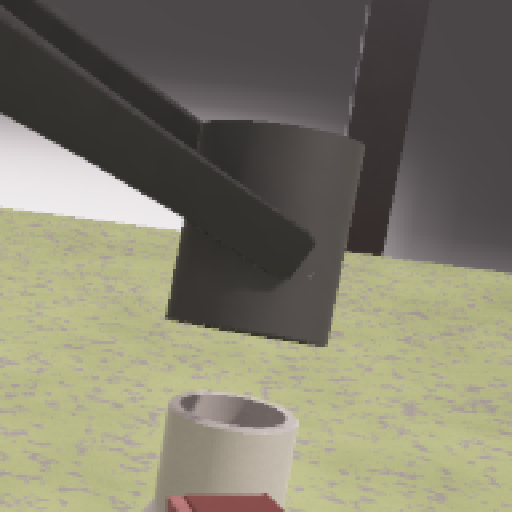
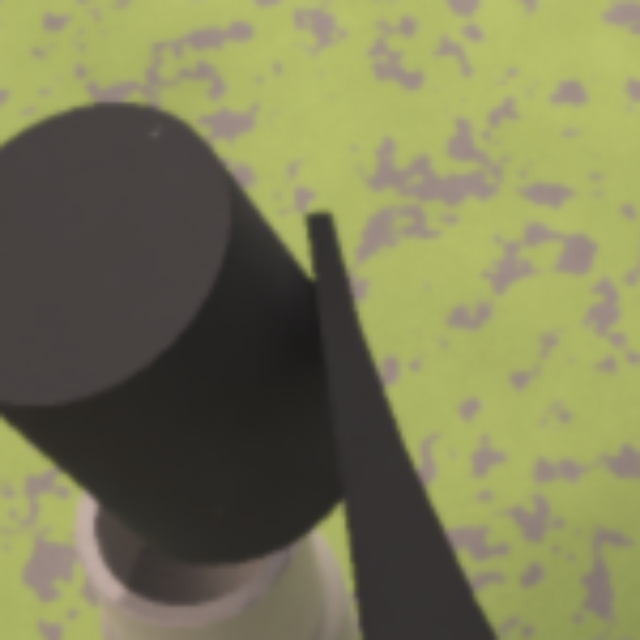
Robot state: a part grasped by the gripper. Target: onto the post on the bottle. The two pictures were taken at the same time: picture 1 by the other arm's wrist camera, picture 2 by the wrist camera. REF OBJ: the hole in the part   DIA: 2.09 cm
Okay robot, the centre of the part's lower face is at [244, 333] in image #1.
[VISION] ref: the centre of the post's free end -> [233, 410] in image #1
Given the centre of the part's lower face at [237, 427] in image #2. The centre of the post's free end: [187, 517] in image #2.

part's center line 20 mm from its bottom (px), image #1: [269, 203]
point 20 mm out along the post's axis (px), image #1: [252, 288]
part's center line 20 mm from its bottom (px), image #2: [133, 316]
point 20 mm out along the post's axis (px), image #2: [145, 411]
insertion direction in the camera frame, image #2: [0.18, 0.51, 0.84]
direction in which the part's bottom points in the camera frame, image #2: [0.42, 0.46, 0.78]
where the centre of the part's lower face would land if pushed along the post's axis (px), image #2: [261, 502]
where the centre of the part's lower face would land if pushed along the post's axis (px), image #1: [230, 421]

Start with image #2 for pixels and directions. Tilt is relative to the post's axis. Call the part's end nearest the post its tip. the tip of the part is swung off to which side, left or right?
right

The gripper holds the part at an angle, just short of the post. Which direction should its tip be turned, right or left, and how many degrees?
Left, 14 degrees

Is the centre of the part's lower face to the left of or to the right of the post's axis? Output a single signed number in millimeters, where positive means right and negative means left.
7

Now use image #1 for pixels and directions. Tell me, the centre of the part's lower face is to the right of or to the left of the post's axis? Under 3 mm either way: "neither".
neither

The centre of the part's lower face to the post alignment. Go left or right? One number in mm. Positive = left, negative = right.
0
